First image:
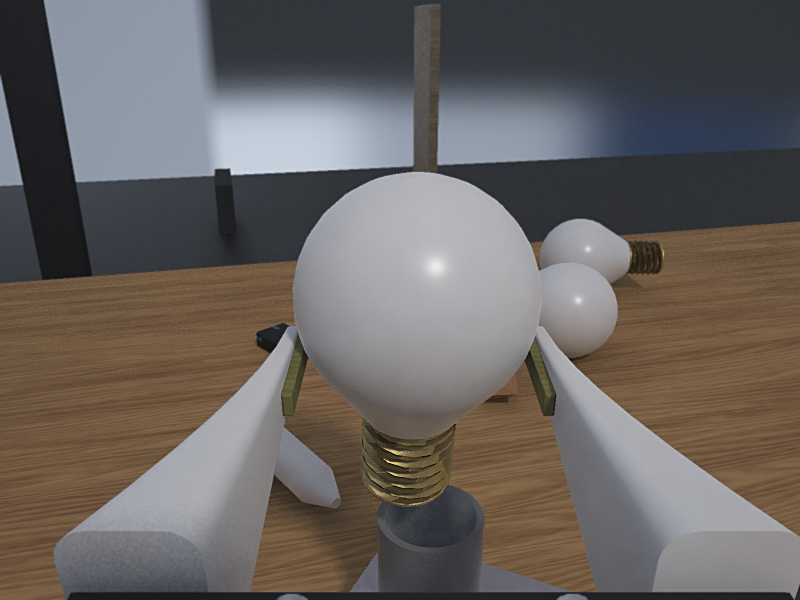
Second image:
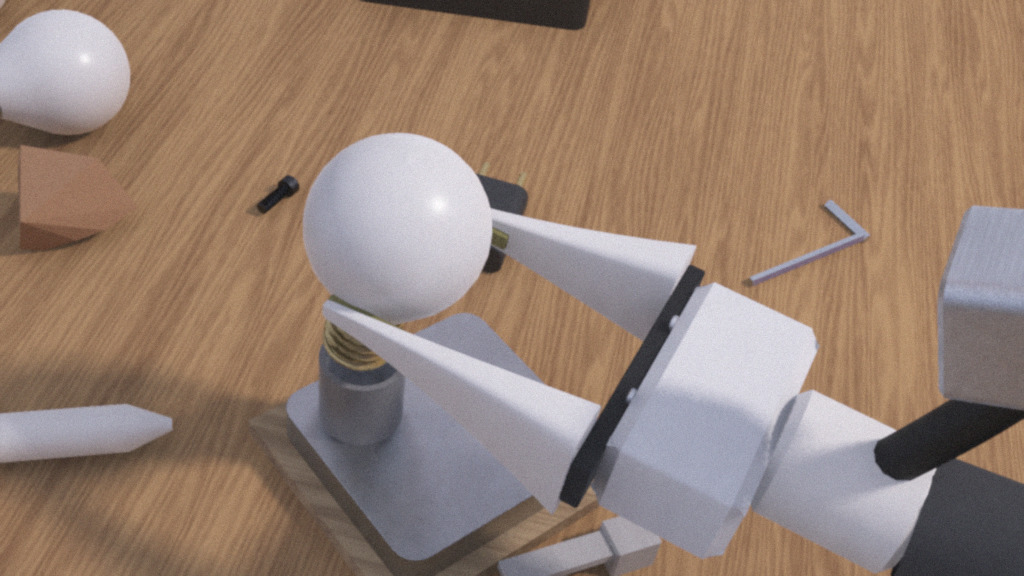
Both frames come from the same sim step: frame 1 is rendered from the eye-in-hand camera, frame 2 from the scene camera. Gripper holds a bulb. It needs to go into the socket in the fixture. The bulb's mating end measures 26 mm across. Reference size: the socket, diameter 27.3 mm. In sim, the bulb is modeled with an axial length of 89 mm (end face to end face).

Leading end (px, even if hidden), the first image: [405, 473]
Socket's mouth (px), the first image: [430, 515]
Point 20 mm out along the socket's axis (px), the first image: [431, 458]
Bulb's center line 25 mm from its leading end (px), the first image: [409, 407]
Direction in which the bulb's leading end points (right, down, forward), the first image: [-0.04, 0.84, 0.54]
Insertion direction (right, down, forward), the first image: [0.00, 0.93, 0.37]
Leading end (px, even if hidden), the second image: [357, 342]
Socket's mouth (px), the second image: [363, 356]
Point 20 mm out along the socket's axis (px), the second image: [365, 319]
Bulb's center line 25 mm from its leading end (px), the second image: [373, 297]
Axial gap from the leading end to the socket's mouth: 16.0 mm
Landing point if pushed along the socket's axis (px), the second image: [356, 372]
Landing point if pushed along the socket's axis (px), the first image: [405, 519]
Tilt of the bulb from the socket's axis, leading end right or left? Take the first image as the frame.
Left
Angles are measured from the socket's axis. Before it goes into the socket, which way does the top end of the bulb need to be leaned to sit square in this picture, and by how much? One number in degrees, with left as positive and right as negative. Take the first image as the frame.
3°
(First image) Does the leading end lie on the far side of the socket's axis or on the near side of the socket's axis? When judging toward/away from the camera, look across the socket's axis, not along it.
Near side
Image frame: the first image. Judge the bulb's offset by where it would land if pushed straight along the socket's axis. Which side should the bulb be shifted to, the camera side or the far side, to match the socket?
The far side, 2.1 mm.
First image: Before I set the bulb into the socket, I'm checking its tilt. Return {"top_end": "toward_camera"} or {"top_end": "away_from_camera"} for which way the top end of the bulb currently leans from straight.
{"top_end": "toward_camera"}
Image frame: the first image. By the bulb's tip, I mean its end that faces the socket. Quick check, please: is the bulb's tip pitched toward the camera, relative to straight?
No
